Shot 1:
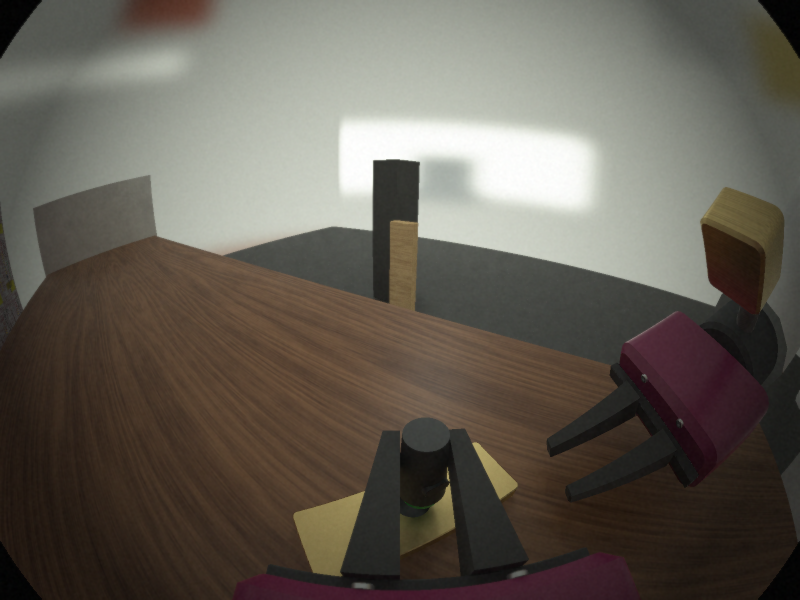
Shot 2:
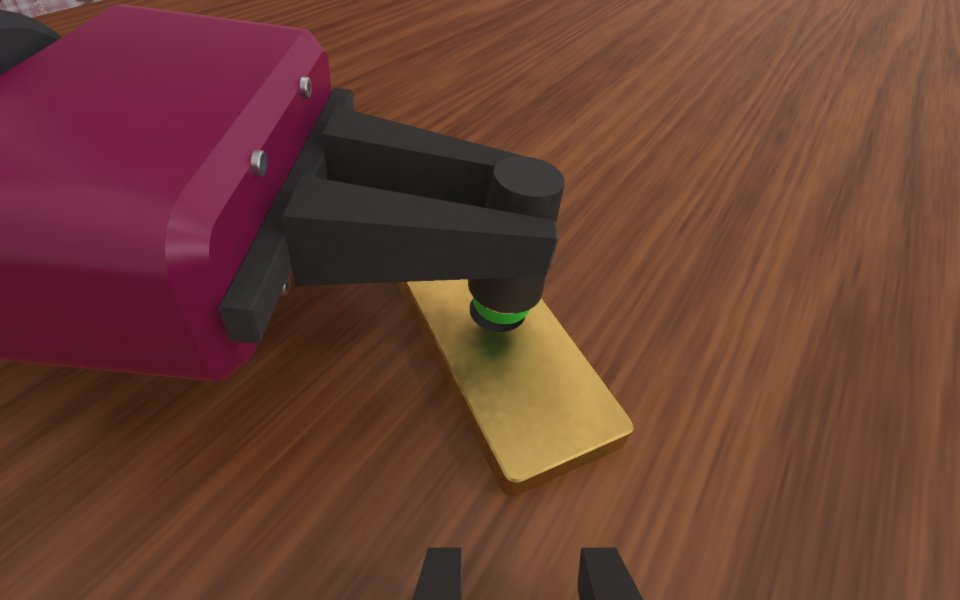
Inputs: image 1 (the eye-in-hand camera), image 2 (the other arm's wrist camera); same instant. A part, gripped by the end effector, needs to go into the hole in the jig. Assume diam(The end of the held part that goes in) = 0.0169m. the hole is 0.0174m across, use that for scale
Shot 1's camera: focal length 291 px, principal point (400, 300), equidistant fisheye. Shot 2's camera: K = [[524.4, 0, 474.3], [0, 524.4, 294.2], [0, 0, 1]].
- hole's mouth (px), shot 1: (412, 501)
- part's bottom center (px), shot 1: (420, 494)
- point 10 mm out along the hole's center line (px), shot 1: (413, 491)
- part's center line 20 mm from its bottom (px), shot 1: (422, 470)
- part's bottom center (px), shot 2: (501, 303)
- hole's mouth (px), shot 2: (497, 309)
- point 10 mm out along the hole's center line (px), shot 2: (501, 287)
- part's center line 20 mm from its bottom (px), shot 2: (512, 251)
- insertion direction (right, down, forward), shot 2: [-0.07, 0.69, 0.72]
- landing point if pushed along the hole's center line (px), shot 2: (499, 318)
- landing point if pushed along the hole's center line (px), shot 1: (419, 500)
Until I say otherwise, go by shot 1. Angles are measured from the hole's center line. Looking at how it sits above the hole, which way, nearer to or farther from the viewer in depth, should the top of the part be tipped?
Toward the viewer
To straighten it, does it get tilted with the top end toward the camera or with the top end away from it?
Top toward
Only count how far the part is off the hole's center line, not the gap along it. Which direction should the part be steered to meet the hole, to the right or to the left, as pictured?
It should be steered to the left.
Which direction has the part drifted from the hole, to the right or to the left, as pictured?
It has drifted to the right.
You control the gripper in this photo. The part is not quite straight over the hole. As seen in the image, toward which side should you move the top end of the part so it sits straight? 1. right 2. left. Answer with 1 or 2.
1
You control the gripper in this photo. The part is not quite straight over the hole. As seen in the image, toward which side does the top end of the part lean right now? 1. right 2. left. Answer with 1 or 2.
2
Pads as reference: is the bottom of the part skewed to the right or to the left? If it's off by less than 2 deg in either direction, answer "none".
none
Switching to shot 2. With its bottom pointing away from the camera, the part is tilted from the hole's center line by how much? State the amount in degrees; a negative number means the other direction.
-1
